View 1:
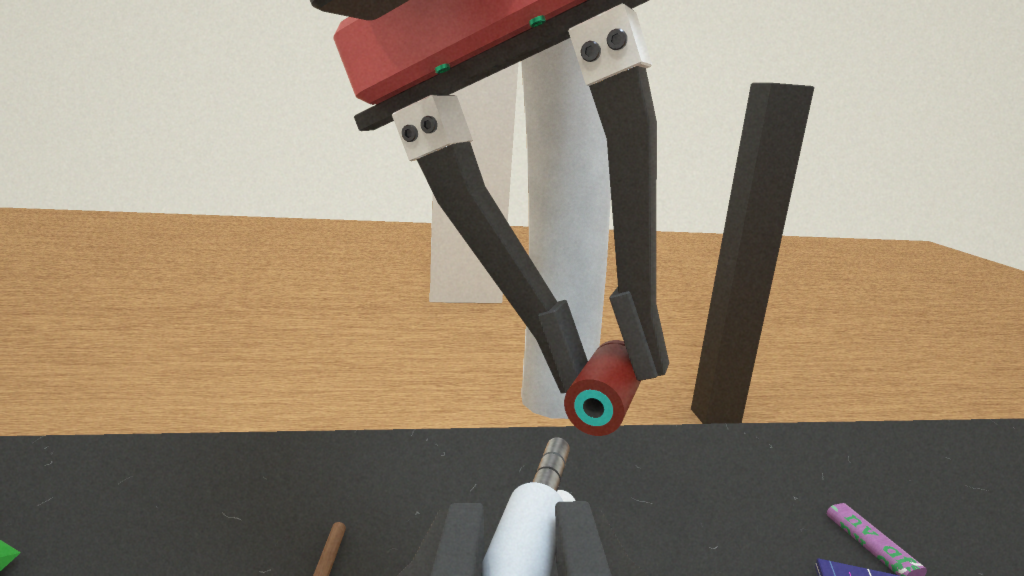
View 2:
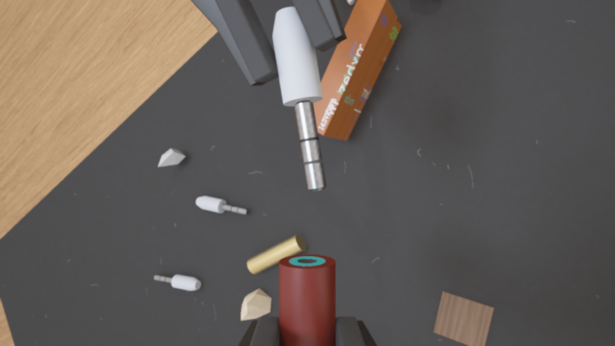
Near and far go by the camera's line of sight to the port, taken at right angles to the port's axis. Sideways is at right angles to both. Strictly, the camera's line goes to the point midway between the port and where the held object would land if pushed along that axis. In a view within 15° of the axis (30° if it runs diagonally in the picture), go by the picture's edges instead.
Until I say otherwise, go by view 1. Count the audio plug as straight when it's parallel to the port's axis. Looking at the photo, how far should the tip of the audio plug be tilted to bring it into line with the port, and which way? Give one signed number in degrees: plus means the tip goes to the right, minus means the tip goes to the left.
6°
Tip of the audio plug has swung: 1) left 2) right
1
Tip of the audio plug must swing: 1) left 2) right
2
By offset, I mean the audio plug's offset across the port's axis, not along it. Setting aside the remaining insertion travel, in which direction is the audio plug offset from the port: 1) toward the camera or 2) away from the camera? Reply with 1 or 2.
2
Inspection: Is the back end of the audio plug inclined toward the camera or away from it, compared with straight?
The back end is inclined 7° toward the camera.
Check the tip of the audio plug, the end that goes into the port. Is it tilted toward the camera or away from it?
Away from it
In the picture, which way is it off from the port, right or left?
left
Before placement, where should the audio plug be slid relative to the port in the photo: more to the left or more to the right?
It should be slid more to the right.
